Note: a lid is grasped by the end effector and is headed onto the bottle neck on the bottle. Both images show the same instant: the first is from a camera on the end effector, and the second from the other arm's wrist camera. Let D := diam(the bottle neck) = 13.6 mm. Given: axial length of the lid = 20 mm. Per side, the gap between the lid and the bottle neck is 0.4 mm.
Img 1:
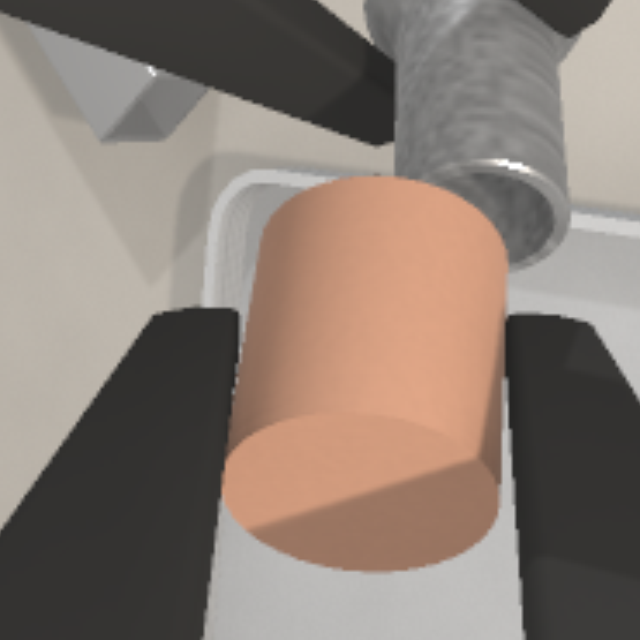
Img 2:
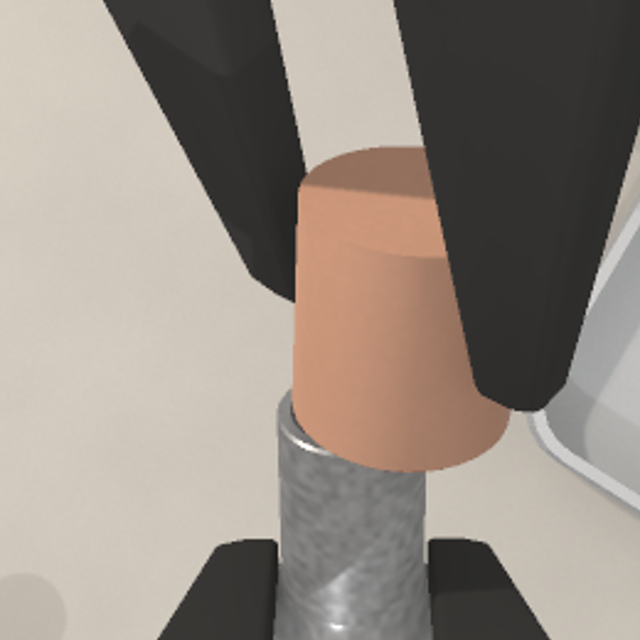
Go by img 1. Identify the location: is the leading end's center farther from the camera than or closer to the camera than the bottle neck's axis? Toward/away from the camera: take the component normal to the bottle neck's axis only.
Closer

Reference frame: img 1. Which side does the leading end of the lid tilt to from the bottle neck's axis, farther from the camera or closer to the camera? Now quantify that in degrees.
0°

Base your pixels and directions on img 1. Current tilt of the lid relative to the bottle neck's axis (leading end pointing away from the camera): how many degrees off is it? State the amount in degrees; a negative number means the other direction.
0

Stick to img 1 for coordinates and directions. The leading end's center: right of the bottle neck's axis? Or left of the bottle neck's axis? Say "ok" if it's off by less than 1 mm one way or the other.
Left

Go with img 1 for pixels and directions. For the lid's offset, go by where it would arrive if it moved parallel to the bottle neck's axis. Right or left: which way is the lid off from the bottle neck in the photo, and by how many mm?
Left, 7 mm

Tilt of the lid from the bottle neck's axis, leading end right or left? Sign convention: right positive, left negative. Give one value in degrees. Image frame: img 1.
+4
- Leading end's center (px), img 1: (383, 256)
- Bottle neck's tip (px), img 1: (482, 222)
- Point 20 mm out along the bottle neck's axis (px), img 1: (489, 453)
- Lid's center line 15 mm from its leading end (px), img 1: (365, 435)
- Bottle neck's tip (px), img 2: (352, 409)
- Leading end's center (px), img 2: (401, 403)
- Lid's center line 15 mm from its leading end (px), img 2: (412, 247)
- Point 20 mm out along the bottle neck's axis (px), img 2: (351, 208)
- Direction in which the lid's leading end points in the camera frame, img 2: [-0.05, 0.90, 0.43]
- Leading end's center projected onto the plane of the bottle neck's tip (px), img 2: (400, 453)
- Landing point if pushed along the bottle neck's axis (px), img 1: (385, 203)
